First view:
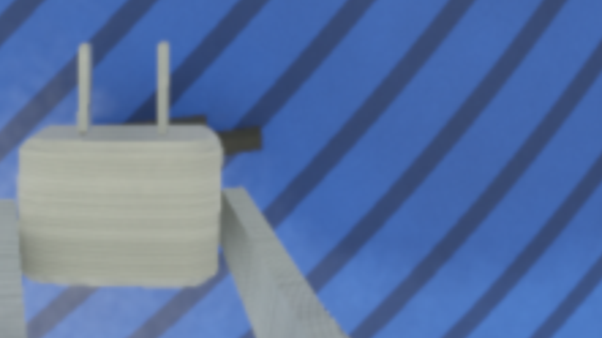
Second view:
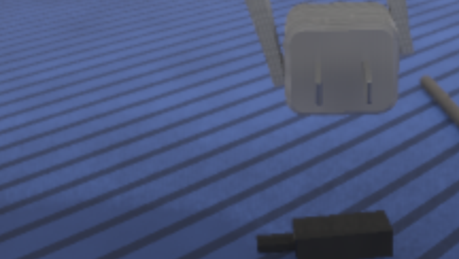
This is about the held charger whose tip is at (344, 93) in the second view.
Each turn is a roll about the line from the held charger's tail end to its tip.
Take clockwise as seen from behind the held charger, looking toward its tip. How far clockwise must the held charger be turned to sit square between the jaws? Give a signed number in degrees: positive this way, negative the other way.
12
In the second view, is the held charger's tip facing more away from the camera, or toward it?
Toward
